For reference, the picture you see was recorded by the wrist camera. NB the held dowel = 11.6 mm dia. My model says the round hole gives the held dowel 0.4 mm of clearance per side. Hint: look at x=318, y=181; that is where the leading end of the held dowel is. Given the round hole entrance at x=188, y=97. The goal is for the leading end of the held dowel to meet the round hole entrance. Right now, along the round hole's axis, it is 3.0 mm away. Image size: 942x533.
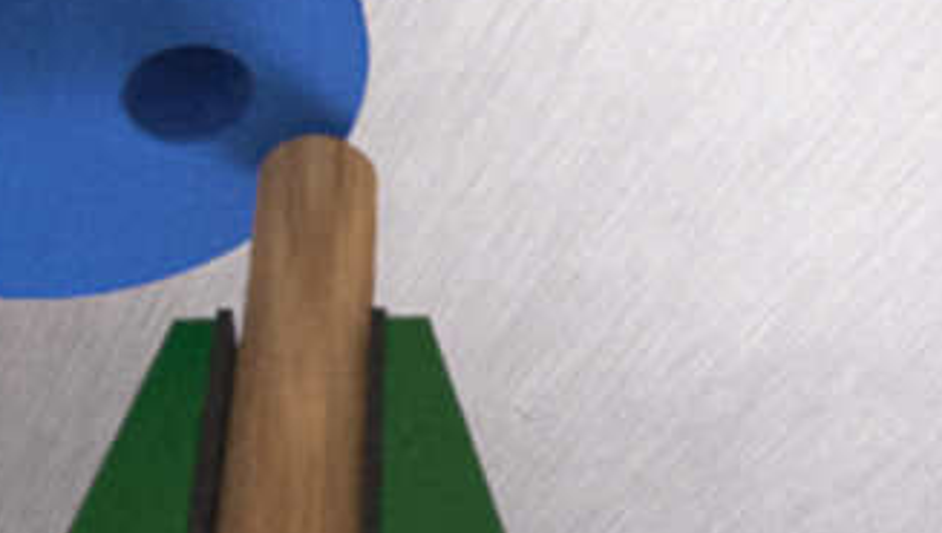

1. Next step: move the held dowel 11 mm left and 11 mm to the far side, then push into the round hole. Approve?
No. That move goes the wrong way. Swing the held dowel's back end 10 deg right and 7 deg to the far side, pivoting on its tip. Move the held dowel 11 mm left and 11 mm to the near side. Then push it straight in.
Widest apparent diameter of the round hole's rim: 133 px
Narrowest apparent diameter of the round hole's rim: 94 px
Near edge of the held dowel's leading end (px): x=313, y=135
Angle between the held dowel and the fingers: 0 deg
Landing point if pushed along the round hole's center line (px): x=314, y=159
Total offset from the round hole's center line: 16 mm
